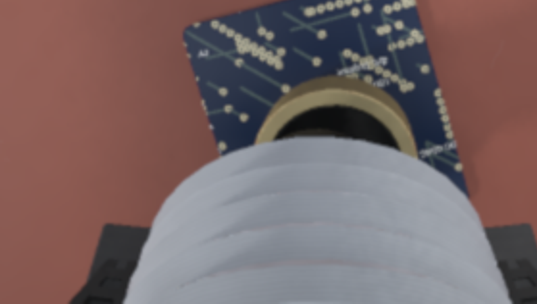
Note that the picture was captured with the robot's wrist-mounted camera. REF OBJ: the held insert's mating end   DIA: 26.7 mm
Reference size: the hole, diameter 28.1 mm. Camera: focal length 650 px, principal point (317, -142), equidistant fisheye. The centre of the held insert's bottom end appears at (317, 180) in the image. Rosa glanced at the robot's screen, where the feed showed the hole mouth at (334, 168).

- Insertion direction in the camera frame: [0.06, 0.11, 0.99]
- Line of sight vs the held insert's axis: 32°
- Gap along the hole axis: 3.8 mm
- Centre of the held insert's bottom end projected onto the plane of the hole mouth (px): (318, 173)
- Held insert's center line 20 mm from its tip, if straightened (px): (310, 218)
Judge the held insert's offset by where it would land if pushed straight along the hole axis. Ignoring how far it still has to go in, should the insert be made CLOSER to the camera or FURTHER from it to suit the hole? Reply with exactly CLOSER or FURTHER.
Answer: CLOSER
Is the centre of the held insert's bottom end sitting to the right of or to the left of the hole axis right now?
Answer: Left
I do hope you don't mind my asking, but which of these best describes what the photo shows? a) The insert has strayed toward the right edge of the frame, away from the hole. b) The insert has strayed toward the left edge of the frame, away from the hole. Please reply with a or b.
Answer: b
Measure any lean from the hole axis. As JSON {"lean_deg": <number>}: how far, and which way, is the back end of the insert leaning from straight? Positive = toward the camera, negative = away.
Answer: {"lean_deg": -10}
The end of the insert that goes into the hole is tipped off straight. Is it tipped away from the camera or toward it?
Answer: toward
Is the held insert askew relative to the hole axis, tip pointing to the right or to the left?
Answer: Left
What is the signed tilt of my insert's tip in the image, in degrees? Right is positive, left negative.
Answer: -5°
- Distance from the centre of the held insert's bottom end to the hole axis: 3.8 mm
